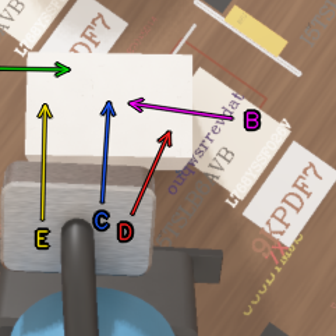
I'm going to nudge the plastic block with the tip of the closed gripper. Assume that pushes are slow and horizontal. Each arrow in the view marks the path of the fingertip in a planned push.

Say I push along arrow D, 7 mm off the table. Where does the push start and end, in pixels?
From [132, 214] to [169, 132]

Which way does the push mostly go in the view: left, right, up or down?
up

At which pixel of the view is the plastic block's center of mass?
[108, 114]

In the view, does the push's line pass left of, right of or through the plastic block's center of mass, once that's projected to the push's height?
Right of it

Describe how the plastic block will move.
It slides, and turns counterclockwise by about 25° (seen from above).
